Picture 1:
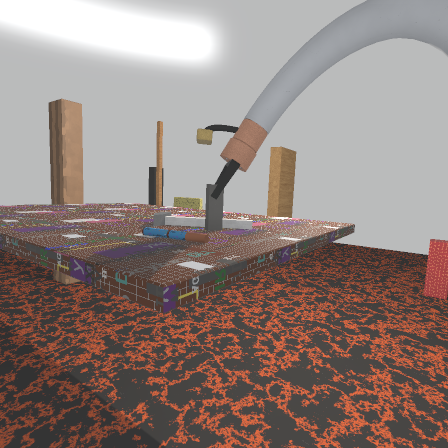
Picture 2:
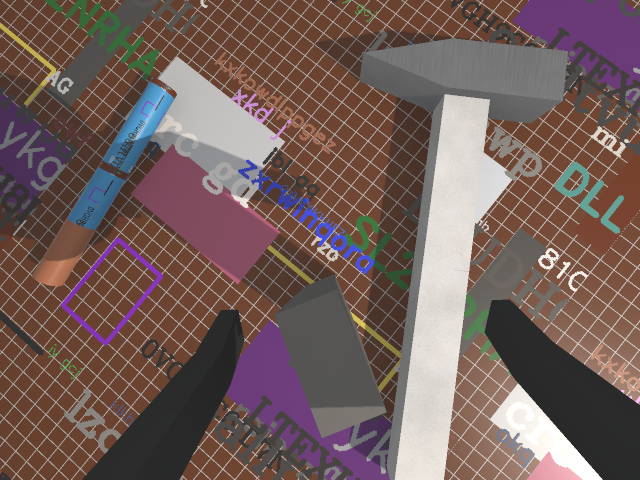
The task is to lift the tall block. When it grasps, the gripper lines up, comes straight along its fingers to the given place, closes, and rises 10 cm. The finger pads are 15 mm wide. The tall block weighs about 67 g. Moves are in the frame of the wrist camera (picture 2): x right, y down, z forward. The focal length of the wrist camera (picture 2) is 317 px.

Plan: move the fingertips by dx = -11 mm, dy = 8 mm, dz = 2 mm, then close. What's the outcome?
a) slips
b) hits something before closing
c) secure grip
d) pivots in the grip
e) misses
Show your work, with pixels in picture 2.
Open fingertips: (215, 346) and (456, 338)
Their height above the table: 74 mm
Way in: clear.
The fingers overlap it by 37 mm from their tips.
Width at the pads: 26 mm
Once gripped, the pads press on it head-on.
Weight: about 67 g
Center of mass: (330, 324)
The pads can hold that.
Answer: c
